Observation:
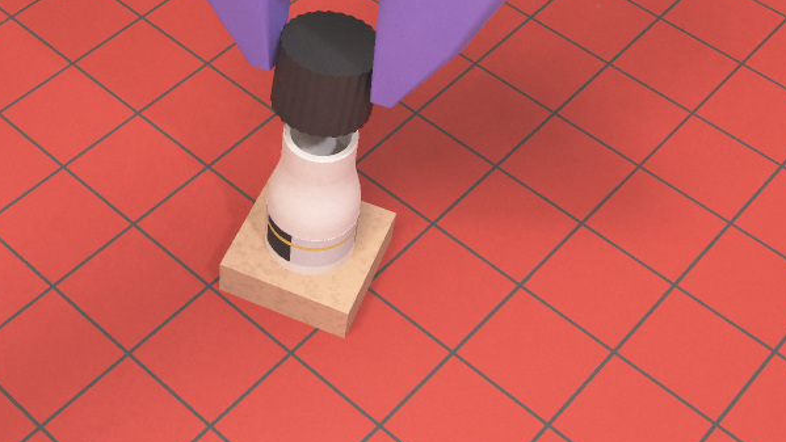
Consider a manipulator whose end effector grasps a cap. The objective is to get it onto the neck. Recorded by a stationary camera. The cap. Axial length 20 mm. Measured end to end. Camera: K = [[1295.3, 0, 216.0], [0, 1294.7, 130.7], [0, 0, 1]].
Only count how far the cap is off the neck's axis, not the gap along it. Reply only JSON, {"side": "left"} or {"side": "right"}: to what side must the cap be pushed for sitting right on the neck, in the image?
{"side": "right"}
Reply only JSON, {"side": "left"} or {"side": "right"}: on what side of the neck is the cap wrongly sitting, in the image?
{"side": "left"}
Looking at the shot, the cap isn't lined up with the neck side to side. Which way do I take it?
Right
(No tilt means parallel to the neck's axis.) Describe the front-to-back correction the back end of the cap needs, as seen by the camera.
Leaning toward the camera
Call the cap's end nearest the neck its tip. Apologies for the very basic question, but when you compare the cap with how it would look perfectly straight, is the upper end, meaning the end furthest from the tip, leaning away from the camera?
Yes
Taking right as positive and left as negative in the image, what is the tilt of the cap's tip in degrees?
-4°
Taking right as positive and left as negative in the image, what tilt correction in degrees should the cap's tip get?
4°
